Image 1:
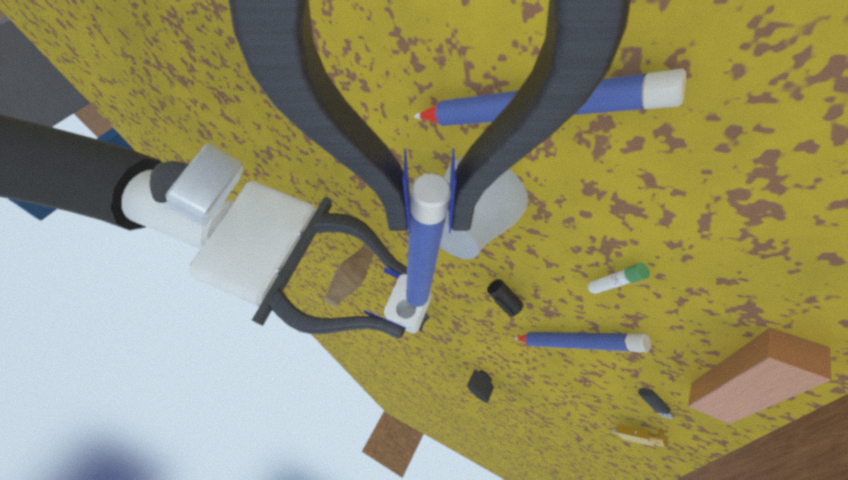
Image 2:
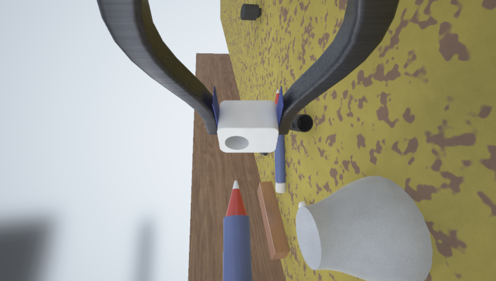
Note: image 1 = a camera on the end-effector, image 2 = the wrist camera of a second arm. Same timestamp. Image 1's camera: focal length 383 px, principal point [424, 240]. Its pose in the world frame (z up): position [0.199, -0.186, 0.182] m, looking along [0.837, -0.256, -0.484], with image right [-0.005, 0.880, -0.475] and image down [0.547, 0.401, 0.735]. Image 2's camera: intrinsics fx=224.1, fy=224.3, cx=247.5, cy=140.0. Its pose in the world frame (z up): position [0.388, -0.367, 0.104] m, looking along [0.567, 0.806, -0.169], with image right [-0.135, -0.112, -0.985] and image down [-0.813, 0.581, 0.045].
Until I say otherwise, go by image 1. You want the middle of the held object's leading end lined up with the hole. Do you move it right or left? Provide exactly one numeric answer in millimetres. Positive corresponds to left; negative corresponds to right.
+7.5
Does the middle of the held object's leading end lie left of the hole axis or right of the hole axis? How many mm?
Right, 7.5 mm
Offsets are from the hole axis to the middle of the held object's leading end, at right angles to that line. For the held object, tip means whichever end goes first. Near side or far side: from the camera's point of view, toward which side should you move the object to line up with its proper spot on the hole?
Far side
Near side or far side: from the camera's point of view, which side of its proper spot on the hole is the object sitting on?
Near side
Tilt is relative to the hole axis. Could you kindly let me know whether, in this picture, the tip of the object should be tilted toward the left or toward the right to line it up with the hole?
The tip should be tilted toward the right.
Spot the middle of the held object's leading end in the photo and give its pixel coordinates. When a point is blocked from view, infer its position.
[416, 305]
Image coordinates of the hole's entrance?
[406, 308]
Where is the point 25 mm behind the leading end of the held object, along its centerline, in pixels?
[417, 294]
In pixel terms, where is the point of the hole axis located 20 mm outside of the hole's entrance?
[403, 300]
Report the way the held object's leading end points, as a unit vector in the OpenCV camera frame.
[-0.06, 0.45, 0.89]
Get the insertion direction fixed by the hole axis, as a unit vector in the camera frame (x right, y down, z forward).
[0.06, 0.44, 0.89]
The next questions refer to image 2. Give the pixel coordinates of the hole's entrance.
[236, 143]
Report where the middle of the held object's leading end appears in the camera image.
[235, 180]
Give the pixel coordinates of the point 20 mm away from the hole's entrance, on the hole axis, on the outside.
[235, 171]
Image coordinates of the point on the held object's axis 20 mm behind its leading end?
[236, 214]
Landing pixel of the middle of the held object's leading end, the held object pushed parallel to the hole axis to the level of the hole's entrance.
[236, 151]
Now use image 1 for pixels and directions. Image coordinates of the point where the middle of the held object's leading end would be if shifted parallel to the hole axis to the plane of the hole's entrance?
[418, 313]
